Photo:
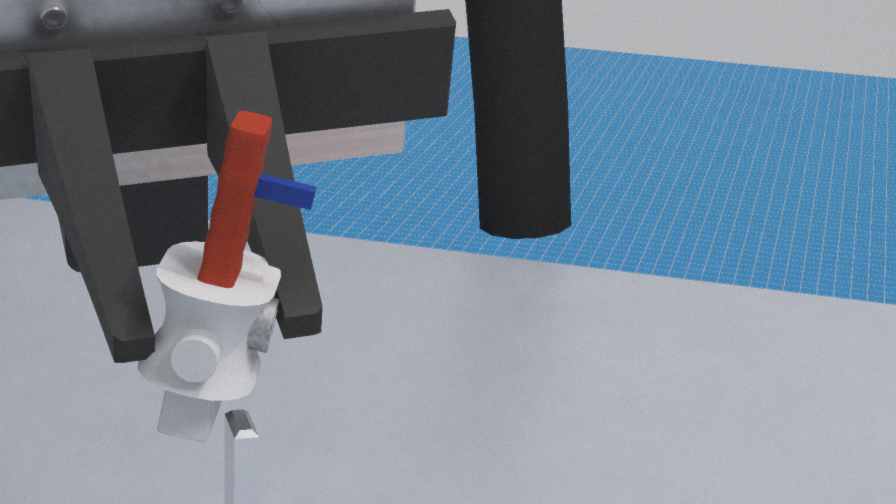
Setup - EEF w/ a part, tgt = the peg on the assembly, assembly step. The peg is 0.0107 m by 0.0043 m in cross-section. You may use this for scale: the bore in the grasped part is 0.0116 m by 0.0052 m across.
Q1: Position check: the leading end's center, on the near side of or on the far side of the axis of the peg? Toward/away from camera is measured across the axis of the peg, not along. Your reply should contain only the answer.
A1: Near side

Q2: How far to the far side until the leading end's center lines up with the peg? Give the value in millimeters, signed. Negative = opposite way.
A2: 2.2

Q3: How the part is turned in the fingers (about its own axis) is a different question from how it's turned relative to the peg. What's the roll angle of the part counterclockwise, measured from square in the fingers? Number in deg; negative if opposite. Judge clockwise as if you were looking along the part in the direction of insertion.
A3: -20

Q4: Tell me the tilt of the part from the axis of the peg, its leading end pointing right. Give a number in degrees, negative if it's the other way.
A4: -11

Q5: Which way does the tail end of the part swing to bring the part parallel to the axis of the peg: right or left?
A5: Left

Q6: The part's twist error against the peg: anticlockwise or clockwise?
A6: The twist error is clockwise.

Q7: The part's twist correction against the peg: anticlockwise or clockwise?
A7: The twist correction is anticlockwise.
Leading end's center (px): (188, 420)
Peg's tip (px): (241, 419)
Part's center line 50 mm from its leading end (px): (246, 149)
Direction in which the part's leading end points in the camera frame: [-0.24, 0.92, 0.31]
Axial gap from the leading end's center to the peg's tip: 1.0 mm
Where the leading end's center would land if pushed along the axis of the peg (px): (188, 425)
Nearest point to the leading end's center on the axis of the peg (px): (241, 414)
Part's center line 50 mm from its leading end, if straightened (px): (187, 142)
